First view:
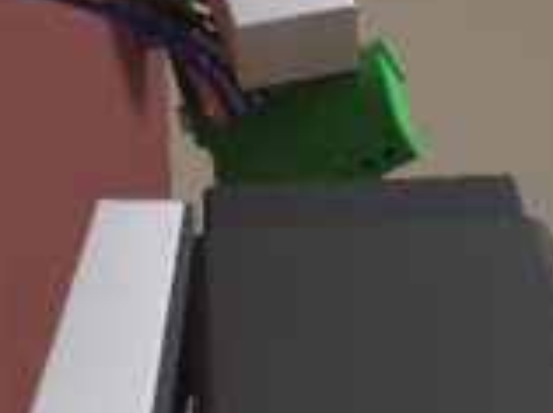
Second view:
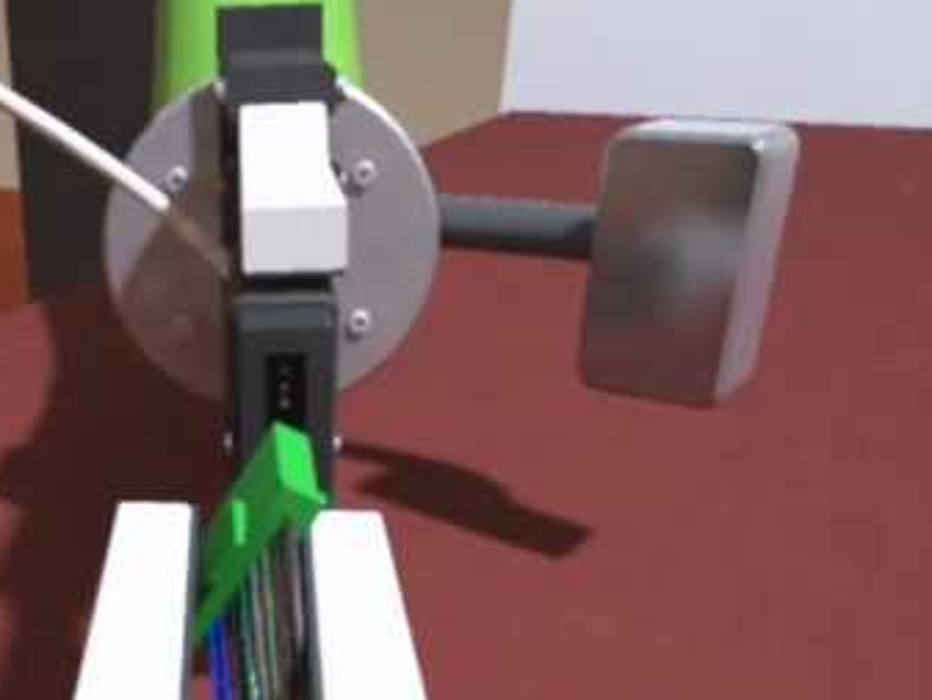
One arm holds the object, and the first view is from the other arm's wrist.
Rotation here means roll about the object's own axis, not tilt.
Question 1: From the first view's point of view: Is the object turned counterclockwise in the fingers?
yes
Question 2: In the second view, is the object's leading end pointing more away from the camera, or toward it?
away
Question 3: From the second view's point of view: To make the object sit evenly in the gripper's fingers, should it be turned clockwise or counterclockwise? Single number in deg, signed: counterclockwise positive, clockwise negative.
26.1
